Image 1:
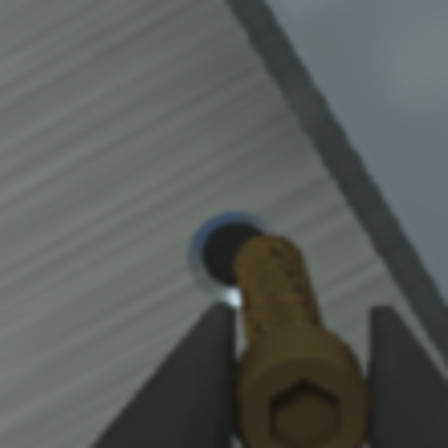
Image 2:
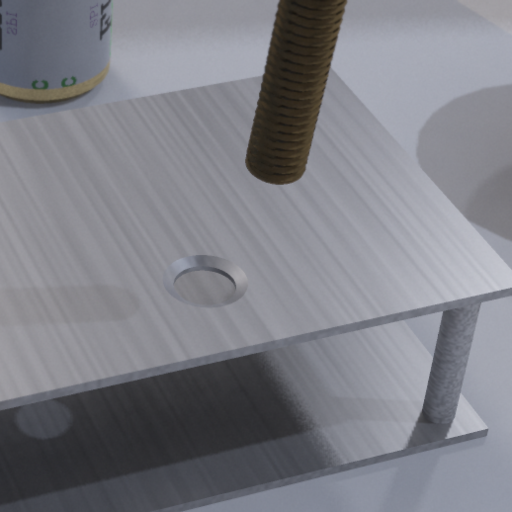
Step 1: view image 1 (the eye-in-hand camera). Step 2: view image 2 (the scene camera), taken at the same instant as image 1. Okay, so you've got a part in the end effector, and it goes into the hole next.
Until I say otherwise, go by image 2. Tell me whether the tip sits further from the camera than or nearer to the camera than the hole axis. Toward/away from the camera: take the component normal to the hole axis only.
Nearer

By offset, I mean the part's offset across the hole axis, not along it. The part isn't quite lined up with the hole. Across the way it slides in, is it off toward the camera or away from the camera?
toward

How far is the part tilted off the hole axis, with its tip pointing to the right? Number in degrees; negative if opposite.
-5

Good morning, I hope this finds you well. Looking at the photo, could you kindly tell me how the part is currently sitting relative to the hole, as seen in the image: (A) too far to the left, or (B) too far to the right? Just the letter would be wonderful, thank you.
B

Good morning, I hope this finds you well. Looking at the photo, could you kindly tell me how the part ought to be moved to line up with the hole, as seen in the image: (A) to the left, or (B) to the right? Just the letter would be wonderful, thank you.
A

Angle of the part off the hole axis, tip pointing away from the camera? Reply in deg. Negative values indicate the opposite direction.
5

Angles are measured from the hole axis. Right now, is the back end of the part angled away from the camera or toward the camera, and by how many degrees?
Toward the camera, 5 degrees
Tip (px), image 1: (270,267)
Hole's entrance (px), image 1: (237,258)
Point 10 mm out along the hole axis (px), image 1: (233,289)
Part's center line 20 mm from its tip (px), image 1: (282,324)
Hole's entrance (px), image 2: (205,280)
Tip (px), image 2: (274,166)
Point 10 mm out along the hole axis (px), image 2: (210,222)
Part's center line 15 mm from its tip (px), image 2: (296,71)
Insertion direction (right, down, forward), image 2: [-0.01, 0.75, 0.66]
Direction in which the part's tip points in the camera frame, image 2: [-0.08, 0.67, 0.73]
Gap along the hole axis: 23.4 mm
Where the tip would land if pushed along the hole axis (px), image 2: (257,308)
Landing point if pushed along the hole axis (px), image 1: (275,196)

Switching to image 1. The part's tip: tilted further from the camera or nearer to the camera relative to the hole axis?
Further

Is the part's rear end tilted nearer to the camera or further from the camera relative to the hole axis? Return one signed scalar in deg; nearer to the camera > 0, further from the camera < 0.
5

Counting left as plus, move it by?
3.8 mm
